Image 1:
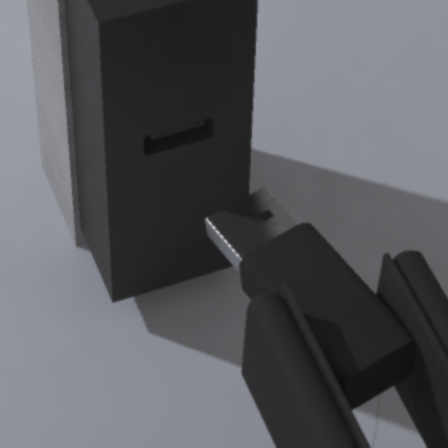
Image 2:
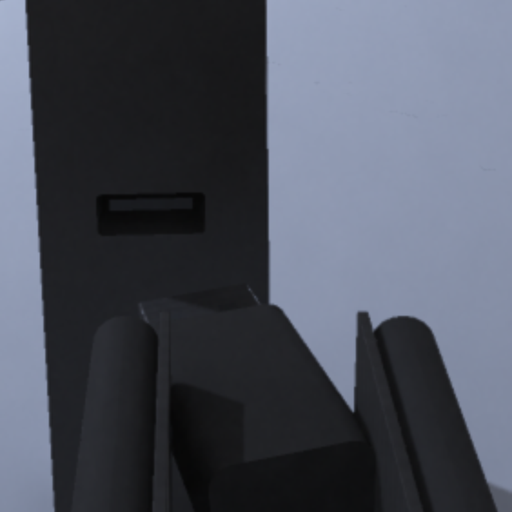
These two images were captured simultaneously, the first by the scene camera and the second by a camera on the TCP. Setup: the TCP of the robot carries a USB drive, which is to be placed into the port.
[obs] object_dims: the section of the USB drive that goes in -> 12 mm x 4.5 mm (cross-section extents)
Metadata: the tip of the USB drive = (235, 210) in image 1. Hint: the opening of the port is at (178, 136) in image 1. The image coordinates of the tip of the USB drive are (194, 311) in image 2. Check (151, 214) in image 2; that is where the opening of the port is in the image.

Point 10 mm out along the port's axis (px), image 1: (199, 179)
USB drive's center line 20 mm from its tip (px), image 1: (302, 286)
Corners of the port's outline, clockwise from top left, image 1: (143, 136), (213, 117), (213, 137), (144, 156)
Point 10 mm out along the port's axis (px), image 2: (149, 250)
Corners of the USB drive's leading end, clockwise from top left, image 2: (137, 301), (246, 282), (251, 321), (142, 341)
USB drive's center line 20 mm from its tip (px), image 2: (236, 390)
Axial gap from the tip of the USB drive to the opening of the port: 14.3 mm
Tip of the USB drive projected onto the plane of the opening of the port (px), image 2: (193, 254)
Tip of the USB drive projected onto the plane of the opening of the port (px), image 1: (205, 149)
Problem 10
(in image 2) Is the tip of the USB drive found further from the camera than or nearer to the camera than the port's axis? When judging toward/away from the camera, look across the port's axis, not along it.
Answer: Further
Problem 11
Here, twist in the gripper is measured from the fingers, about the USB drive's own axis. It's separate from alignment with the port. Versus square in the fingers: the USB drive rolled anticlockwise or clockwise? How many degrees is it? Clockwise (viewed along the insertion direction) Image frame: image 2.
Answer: Anticlockwise, 7°
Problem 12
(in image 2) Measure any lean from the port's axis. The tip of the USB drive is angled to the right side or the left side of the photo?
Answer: It is angled to the left side.
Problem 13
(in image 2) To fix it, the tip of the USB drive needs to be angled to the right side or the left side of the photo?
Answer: It needs to be angled to the right side.
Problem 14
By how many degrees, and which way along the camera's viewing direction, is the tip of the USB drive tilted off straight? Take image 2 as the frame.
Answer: 6° away from the camera
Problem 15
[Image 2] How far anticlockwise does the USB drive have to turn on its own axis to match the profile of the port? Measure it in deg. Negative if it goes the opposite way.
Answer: -5
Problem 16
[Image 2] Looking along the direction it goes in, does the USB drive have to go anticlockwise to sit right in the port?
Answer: No
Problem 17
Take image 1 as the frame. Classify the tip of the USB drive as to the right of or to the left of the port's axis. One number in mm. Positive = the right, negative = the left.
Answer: 3.1
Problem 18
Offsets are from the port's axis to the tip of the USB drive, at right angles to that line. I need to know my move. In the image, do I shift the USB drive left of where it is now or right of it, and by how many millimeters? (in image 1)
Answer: Left of it, 3.1 mm
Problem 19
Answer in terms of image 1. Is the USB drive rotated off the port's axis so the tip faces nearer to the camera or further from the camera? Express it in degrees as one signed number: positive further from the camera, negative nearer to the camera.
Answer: 2
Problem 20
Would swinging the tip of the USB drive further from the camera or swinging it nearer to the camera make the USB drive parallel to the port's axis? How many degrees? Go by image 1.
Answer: Nearer, 2°
